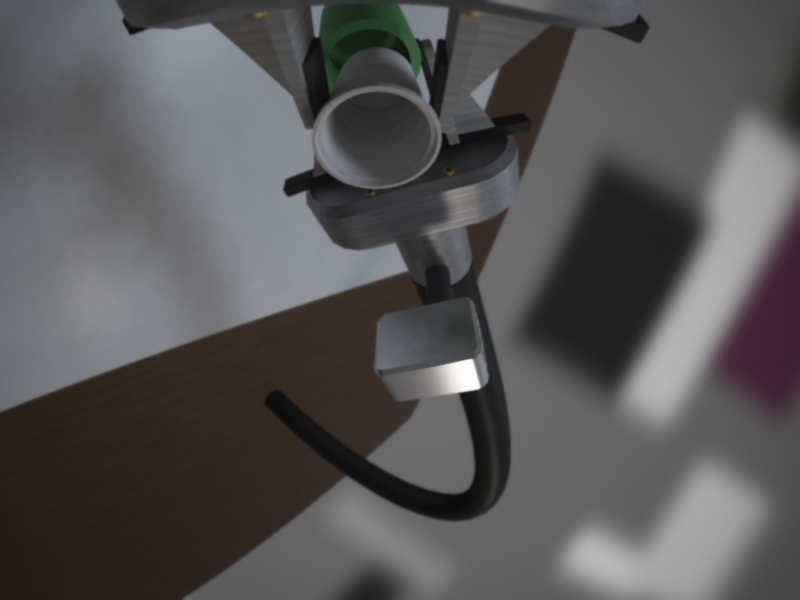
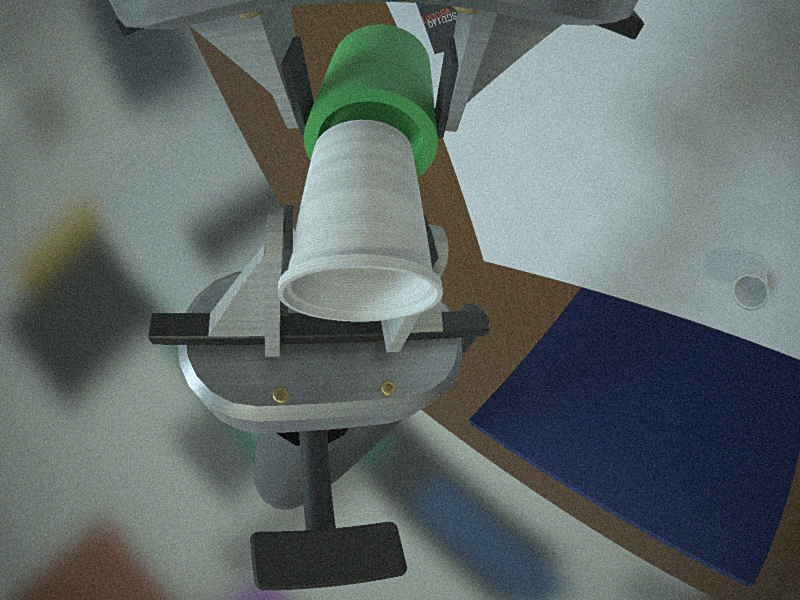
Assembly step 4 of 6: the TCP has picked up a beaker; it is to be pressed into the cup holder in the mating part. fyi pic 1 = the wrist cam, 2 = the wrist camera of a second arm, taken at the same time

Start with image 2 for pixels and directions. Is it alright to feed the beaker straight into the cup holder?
No. Swing the beaker's rear end 4° left and 6° to the near side, pivoting on its tip. Move the beaker 1.5 mm right and 2.5 mm to the far side. Then slide it straight in.

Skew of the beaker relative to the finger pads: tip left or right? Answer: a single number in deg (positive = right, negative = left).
5
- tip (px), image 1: (376, 80)
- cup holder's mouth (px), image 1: (369, 65)
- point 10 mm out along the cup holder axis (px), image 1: (371, 78)
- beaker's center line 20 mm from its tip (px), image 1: (376, 107)
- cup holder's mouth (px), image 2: (370, 145)
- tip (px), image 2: (362, 156)
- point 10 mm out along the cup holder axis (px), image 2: (367, 169)
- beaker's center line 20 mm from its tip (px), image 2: (361, 220)
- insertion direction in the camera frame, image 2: [0.02, -0.90, 0.43]
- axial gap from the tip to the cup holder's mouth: 7.7 mm
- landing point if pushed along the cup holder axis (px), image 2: (365, 137)
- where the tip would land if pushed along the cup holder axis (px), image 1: (374, 70)

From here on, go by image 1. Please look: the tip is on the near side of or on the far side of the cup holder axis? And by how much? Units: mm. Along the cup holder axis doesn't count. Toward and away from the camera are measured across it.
2.5 mm to the far side

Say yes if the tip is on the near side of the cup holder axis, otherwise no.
no
